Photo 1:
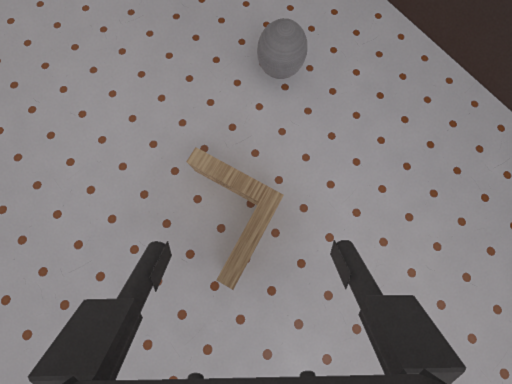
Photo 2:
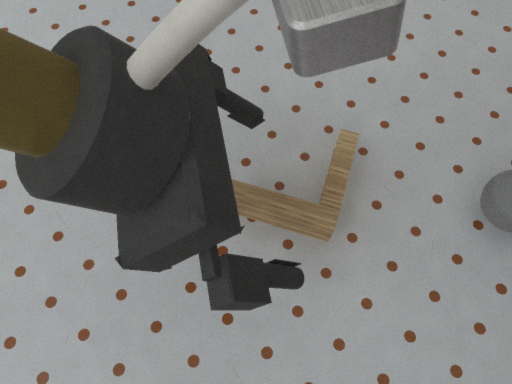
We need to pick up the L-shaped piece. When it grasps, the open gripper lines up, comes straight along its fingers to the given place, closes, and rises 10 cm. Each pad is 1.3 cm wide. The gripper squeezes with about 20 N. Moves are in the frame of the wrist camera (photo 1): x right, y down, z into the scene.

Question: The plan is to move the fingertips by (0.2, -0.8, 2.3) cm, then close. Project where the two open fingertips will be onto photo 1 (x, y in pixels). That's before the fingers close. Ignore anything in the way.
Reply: (185, 229) and (323, 229)

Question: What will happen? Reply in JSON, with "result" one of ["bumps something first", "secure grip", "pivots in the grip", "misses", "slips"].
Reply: {"result": "slips"}

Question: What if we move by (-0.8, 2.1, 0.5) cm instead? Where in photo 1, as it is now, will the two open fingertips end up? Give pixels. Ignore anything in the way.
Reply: (162, 277) and (317, 275)

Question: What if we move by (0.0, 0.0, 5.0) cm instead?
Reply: (192, 233) and (311, 232)
